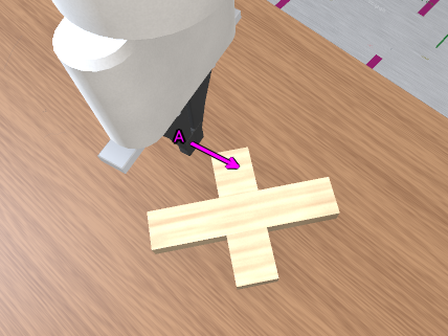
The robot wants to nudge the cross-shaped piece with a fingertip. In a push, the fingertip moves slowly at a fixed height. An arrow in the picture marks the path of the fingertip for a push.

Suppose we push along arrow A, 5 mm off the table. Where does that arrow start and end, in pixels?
From [192, 143] to [236, 166]

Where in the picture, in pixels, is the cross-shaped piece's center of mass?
[242, 215]

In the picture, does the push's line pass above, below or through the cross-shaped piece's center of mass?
Above it

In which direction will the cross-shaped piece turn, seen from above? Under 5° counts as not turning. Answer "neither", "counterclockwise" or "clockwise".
clockwise
